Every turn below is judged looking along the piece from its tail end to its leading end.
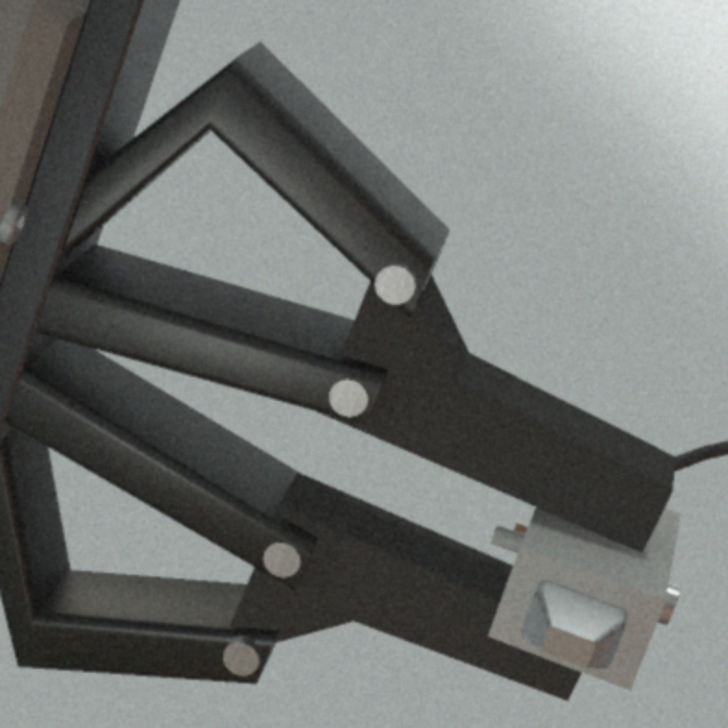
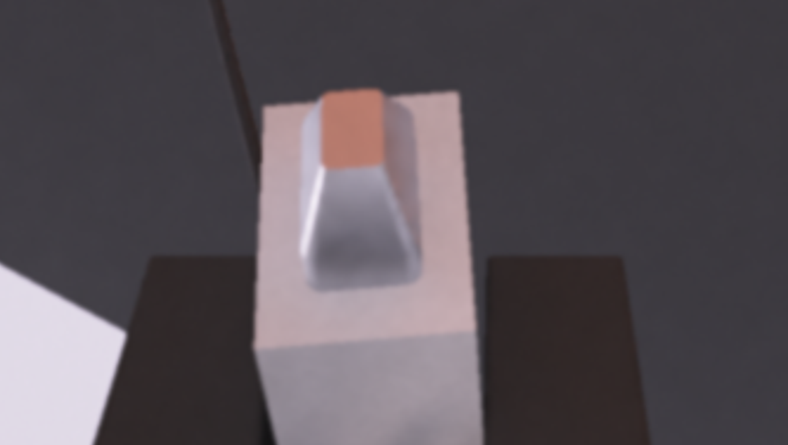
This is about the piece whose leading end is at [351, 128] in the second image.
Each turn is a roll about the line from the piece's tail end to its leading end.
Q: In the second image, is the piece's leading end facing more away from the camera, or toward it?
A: toward
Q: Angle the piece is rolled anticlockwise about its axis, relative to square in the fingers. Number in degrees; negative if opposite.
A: -5
